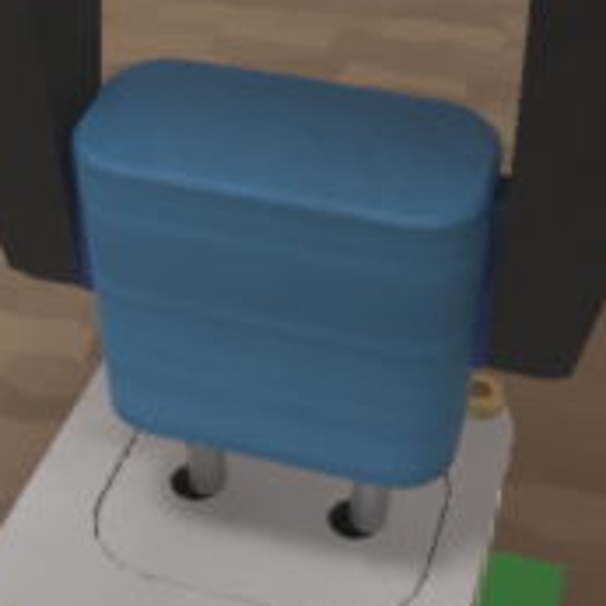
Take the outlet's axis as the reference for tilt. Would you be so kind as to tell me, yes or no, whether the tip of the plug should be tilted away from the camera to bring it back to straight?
No

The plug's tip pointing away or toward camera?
away

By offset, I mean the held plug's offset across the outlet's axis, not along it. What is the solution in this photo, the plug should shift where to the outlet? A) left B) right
A

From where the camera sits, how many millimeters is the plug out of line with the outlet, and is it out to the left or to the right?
1.5 mm, to the right
